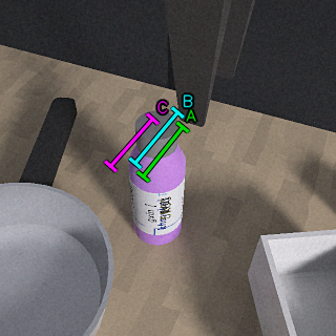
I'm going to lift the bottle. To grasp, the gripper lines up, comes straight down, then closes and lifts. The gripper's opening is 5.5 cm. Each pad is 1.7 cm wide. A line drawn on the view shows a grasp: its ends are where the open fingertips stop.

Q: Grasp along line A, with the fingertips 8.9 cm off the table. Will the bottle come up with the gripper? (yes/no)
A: yes
